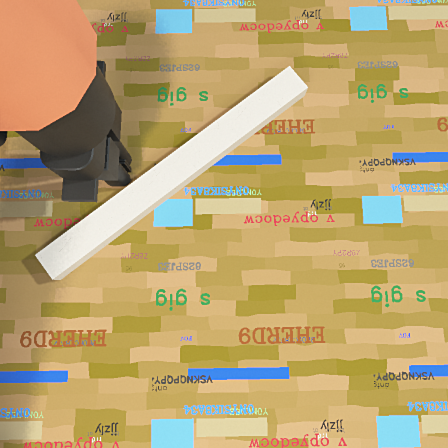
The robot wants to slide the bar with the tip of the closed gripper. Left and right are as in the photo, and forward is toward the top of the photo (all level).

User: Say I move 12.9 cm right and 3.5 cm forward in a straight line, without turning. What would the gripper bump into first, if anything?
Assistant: The bar
